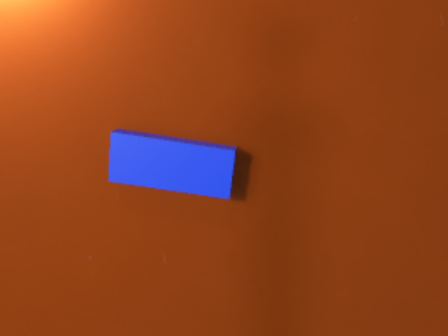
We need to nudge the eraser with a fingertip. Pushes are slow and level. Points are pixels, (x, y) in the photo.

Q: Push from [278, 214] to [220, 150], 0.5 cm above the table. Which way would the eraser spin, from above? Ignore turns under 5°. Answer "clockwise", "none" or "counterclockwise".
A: counterclockwise
